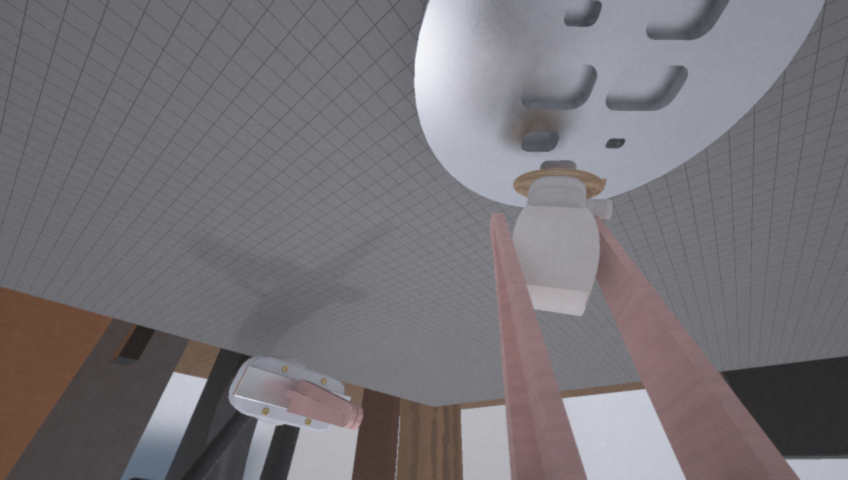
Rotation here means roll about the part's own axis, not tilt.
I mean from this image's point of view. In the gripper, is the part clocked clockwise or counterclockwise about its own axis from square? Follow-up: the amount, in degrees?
13 deg counterclockwise
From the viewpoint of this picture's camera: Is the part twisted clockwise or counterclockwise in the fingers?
counterclockwise
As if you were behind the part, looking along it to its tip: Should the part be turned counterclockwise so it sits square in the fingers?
no
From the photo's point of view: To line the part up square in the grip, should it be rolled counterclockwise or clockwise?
clockwise
